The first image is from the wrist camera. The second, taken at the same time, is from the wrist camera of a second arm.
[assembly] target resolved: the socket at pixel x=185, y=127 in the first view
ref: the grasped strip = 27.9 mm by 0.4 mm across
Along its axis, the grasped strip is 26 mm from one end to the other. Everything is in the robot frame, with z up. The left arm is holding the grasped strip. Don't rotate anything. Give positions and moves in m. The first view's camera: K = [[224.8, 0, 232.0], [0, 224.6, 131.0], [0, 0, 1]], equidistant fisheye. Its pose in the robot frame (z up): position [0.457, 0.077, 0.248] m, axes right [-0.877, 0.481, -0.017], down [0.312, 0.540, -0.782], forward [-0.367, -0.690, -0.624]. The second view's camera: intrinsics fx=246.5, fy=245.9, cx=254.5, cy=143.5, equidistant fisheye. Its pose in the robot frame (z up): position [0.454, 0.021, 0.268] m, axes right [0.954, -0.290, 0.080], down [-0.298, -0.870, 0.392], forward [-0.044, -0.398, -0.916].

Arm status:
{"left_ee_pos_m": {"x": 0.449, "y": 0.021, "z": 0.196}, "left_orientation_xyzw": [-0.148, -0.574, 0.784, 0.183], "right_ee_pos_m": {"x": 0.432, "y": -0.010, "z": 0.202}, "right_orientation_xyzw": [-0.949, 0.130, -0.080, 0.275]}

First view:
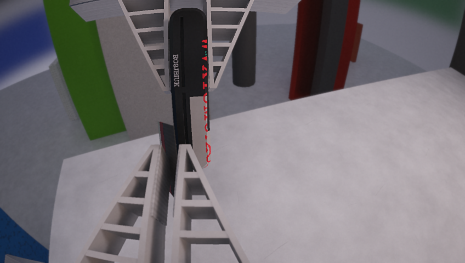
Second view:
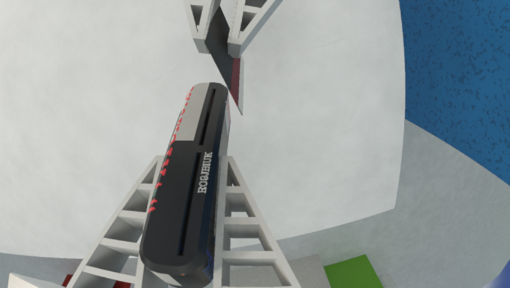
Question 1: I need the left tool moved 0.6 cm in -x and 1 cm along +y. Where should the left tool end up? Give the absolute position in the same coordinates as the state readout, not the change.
{"x": 0.443, "y": 0.031, "z": 0.196}

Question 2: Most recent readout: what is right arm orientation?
[-0.949, 0.130, -0.080, 0.275]
